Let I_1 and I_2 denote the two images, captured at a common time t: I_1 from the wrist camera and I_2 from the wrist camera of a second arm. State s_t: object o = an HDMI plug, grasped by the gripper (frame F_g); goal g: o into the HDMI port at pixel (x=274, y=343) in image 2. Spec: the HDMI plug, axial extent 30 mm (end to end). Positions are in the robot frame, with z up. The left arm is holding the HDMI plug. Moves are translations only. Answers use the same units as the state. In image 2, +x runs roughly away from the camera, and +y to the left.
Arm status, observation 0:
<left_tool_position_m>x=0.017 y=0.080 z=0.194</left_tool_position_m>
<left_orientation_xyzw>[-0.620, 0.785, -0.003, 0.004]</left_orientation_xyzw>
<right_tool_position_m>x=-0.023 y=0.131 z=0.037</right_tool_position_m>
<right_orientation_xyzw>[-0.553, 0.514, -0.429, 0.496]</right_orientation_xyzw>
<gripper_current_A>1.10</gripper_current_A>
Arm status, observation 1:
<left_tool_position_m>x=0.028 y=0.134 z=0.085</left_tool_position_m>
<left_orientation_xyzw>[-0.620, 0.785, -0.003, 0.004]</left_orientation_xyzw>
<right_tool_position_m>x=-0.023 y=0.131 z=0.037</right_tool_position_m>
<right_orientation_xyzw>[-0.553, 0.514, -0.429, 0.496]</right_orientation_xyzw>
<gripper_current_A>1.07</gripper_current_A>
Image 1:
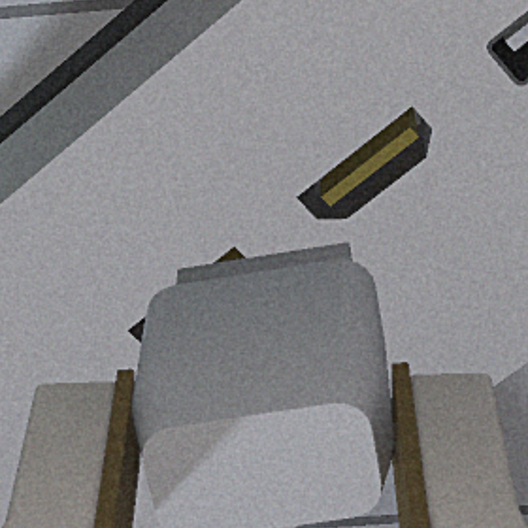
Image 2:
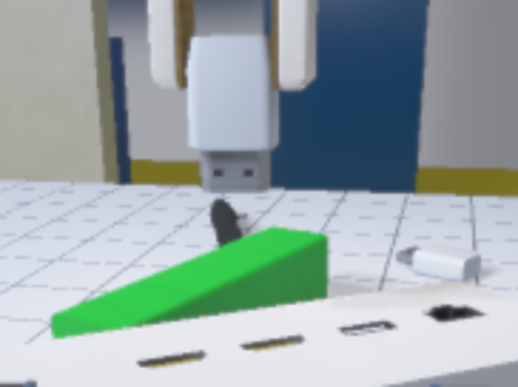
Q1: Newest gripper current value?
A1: 1.07 A
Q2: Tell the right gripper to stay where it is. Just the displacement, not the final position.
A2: x=0.000 y=0.000 z=0.000
